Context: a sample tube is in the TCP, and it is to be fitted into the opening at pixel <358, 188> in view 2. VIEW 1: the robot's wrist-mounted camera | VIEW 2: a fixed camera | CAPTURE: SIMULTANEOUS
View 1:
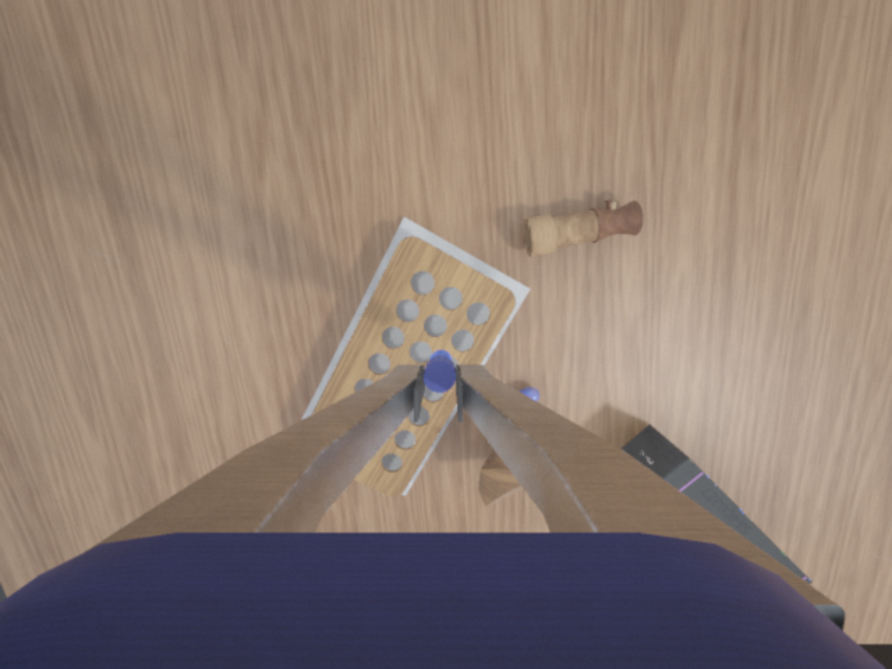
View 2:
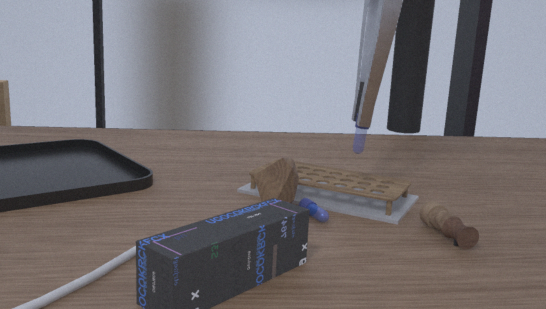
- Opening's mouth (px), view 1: (462, 340)
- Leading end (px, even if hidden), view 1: (441, 358)
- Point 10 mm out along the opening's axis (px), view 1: (463, 345)
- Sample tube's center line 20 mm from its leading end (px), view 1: (440, 367)
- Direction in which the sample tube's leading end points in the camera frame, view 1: [0.00, -0.13, 0.99]
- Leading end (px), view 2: (357, 153)
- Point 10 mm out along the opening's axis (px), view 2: (359, 177)
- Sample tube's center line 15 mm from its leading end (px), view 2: (360, 137)
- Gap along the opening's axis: 0.030 m
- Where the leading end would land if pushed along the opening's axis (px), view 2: (354, 184)
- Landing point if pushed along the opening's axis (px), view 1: (441, 343)

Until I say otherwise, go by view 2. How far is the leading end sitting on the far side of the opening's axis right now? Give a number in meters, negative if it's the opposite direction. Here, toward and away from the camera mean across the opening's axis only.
0.011

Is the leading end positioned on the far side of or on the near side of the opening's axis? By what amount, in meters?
0.011 m to the far side

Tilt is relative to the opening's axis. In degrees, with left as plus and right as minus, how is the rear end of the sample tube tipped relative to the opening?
-5.1°

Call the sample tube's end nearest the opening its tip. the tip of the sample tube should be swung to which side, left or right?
right

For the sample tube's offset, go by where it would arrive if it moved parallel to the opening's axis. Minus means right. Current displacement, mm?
4 mm

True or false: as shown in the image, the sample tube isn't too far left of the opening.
False
